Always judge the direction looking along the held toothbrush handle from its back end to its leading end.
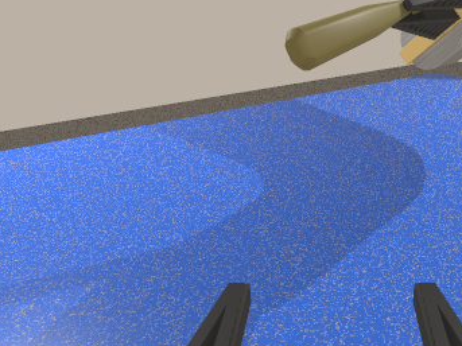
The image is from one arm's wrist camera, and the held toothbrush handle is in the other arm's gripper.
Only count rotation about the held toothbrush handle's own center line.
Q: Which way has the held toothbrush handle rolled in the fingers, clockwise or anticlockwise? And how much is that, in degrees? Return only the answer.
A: Anticlockwise, 19°
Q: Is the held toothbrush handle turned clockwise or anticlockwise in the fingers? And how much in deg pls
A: Anticlockwise, 19°
